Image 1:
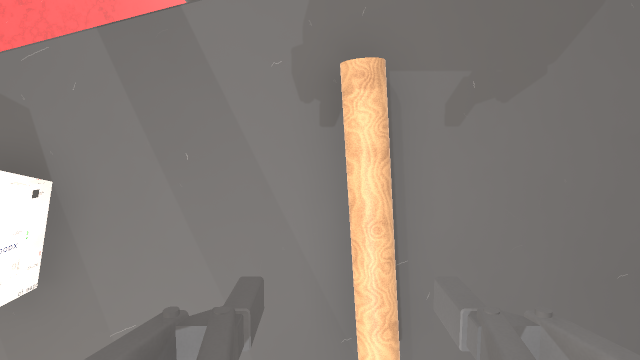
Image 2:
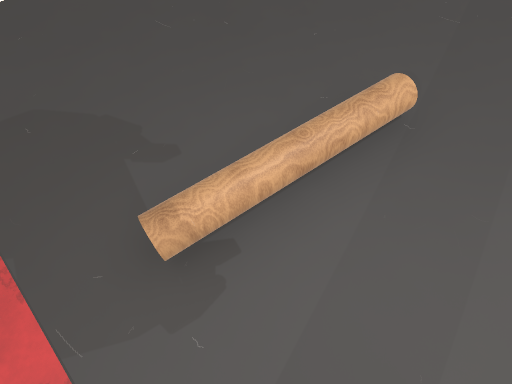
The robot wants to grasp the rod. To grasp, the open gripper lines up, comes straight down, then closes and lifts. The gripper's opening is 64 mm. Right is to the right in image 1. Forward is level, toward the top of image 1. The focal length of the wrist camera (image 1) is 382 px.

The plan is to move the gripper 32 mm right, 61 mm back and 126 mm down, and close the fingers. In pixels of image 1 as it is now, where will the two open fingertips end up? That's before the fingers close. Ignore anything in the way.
[336, 305] and [425, 305]

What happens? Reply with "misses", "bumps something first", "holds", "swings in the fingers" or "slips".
slips
